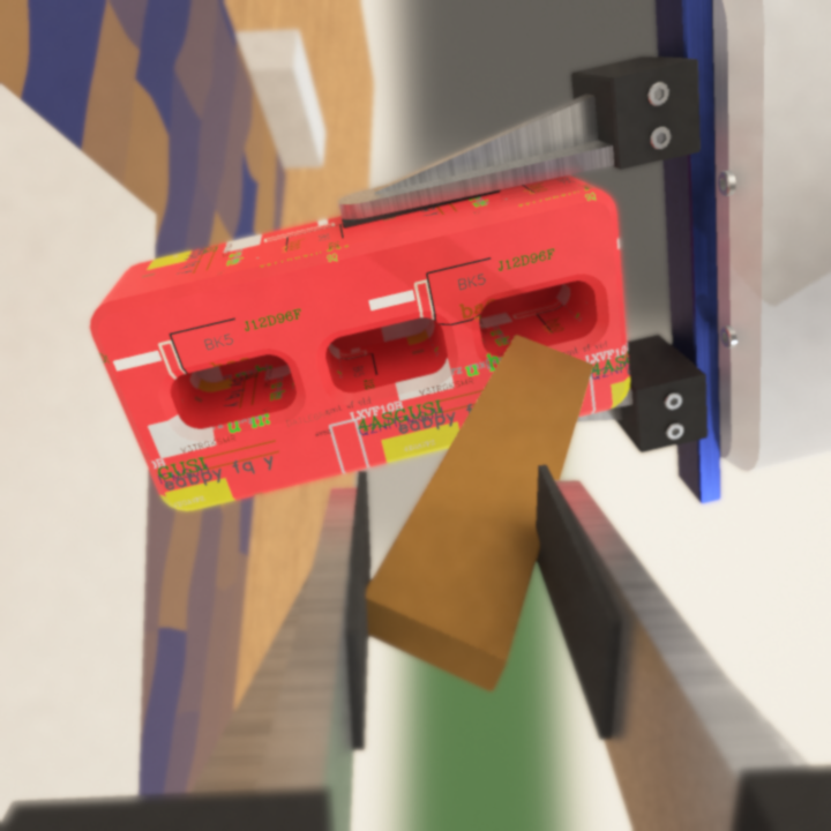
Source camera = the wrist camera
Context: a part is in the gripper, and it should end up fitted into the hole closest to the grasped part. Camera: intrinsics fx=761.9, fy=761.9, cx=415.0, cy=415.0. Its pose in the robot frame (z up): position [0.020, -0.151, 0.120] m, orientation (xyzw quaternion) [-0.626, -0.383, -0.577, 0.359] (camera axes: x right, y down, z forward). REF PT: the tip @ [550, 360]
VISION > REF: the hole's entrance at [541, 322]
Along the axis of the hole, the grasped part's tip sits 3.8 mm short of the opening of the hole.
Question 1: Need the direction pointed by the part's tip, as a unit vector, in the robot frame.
[0.02, 0.97, 0.24]
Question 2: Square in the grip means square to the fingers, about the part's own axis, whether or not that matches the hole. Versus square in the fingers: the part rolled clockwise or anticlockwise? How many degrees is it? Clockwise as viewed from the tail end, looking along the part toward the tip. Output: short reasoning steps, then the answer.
Across its tip, its midline runs from [511, 345] to [589, 375]
Square in the fingers, that would run from [509, 356] to [592, 364]
So it's rolled about 17° clockwise
Answer: 17 degrees clockwise
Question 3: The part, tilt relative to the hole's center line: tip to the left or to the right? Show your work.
Tip at [550, 360]
50 mm back along its center line: [496, 483]
If it were straight, that would be at [650, 491]
The difference has a component of 144.2 px to the left
At about 6.75 px/mm, that's 144.2 / 6.75 = 21.4 mm
Its tail end leans asin(21.4 / 50) = 25° that way, so its tip points to the right
Answer: right
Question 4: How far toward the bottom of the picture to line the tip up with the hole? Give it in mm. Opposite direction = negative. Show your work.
Tip at [550, 360], hole at [541, 322]
Gap along the axis ≈ 3.8 mm
Pushed straight in, it lands at [544, 353]
Its miss has a component of 31.2 px toward the bottom of the picture
Scale that way ≈ 4.65 px/mm
Offset = 31.2 / 4.65 = 6.7 mm
Answer: -6.7
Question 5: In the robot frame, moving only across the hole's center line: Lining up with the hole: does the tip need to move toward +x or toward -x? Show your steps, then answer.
Move to the right ≈ -1.3 mm, along [0.04, 0.19, 0.98]
Move toward the bottom of the picture ≈ -6.7 mm, along [1.00, -0.01, -0.04]
x: -1.3 × 0.04 + -6.7 × 1.0 = -6.8 mm
Answer: -x
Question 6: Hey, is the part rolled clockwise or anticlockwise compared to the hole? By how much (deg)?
27 degrees clockwise
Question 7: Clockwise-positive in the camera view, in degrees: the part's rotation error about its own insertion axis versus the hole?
27°
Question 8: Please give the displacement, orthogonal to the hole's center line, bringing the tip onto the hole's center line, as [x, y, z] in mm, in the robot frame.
[-6.8, -0.2, -1.0]
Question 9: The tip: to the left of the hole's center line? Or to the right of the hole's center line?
right
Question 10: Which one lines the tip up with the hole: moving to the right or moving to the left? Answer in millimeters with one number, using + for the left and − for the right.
1.3
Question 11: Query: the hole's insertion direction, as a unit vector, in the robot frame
[0.00, 0.98, -0.19]
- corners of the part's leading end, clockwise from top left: [515, 334], [594, 364], [584, 386], [507, 356]
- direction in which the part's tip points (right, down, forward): [0.31, -0.42, 0.85]
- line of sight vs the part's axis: 23 degrees
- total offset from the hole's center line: 6.8 mm
